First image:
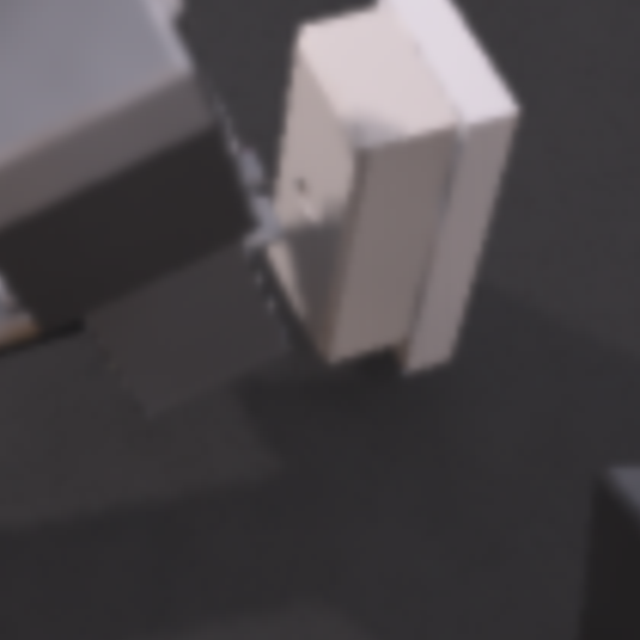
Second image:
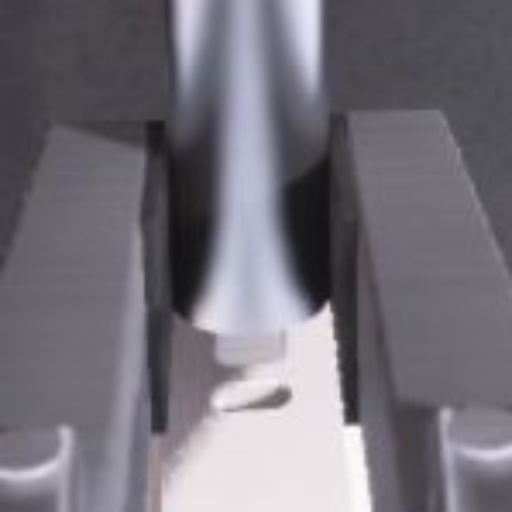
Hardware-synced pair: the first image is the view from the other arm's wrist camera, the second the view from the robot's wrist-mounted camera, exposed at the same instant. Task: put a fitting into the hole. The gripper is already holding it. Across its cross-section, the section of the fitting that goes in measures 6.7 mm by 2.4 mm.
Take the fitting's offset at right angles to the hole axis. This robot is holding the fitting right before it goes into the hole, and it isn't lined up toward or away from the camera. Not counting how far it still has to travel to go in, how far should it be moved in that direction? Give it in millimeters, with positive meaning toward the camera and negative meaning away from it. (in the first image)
+1.1 mm
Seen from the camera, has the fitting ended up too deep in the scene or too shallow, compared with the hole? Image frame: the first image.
Too deep
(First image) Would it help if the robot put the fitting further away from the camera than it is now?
No
